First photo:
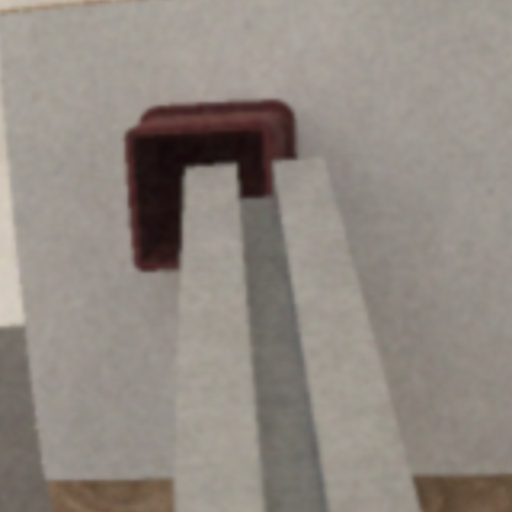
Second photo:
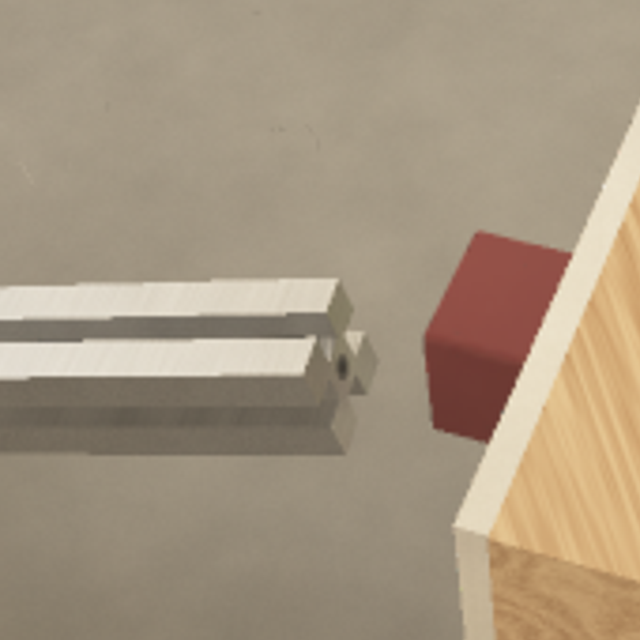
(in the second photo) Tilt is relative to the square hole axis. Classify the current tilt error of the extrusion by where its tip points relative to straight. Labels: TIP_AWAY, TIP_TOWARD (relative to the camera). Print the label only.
TIP_TOWARD
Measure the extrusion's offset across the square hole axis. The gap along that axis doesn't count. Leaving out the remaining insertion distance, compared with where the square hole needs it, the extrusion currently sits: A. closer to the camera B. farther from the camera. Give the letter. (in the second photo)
A
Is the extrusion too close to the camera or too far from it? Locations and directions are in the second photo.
Too close
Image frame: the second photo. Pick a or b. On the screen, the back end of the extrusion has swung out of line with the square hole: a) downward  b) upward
a
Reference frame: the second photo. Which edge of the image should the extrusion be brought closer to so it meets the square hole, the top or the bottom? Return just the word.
top
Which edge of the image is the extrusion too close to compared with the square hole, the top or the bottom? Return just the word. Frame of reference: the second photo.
bottom
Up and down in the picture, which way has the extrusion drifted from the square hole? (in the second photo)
Down
